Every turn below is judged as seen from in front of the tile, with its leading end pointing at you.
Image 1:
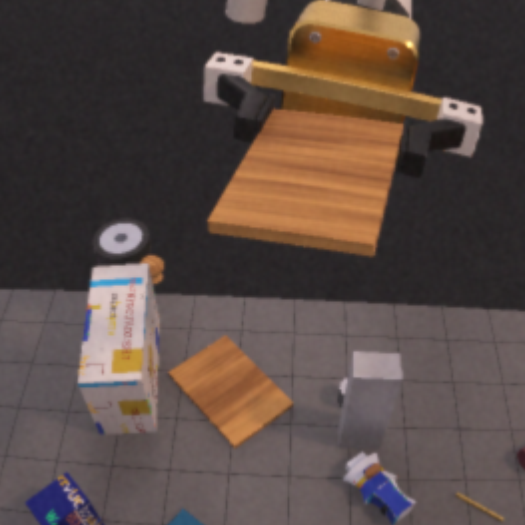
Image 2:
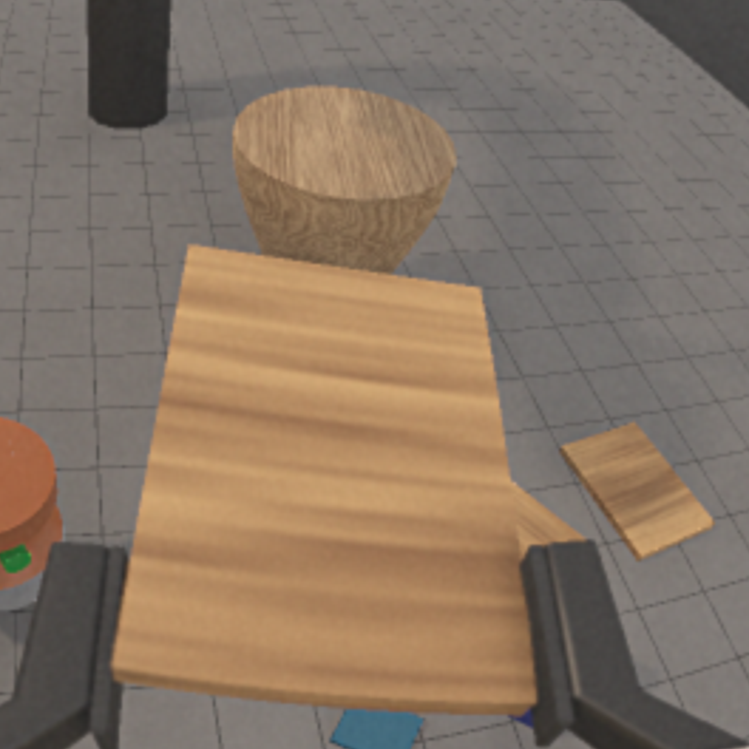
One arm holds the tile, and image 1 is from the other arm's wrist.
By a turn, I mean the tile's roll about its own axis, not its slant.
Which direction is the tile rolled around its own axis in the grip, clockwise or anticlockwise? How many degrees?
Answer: 8° anticlockwise
